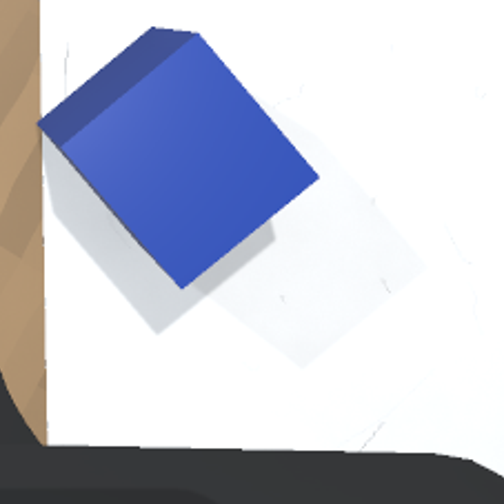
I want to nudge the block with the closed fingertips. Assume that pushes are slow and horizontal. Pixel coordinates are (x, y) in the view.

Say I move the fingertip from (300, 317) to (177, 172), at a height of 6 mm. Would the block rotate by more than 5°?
No.
